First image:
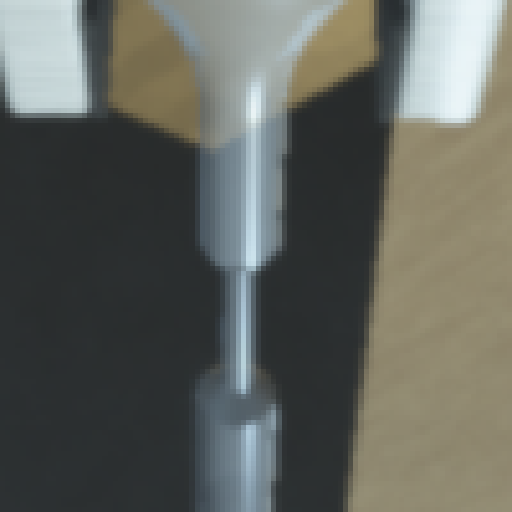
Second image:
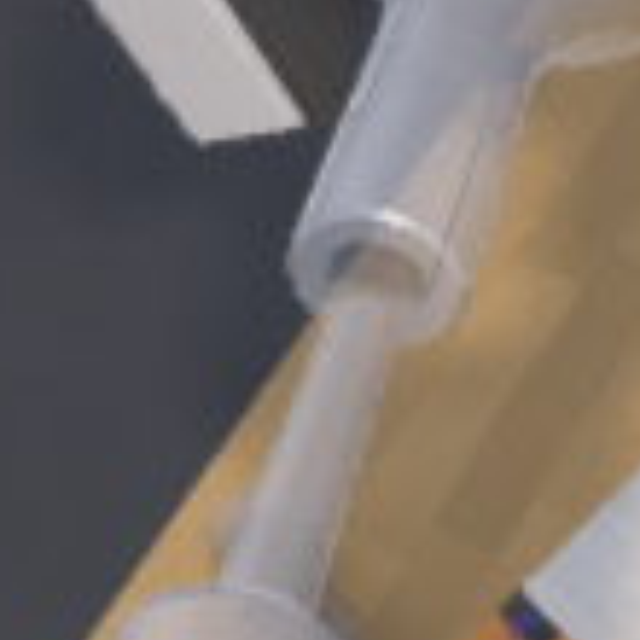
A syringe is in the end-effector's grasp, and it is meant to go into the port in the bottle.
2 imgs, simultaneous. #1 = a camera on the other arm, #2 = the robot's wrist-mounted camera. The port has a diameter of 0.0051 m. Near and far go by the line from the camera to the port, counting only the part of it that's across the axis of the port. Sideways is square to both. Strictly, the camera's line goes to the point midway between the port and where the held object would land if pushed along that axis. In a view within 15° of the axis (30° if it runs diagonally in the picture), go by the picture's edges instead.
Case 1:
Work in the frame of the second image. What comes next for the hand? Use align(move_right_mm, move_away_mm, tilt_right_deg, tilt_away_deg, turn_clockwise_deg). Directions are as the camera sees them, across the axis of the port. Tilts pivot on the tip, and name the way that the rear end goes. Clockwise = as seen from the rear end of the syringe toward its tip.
align(-0.1, -0.2, 0, 0, 0)
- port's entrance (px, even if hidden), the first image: [239, 243]
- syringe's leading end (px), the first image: [238, 260]
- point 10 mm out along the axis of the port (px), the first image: [238, 304]
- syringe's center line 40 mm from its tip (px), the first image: [234, 474]
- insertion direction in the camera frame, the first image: [0.00, -0.68, -0.74]
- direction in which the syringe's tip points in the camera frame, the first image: [0.00, -0.68, -0.74]
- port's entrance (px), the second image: [376, 284]
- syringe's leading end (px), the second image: [364, 324]
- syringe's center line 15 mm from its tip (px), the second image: [288, 534]
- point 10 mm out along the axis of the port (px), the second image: [329, 414]
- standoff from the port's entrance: 2.9 mm
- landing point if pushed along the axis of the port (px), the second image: [377, 288]
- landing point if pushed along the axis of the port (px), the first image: [239, 241]
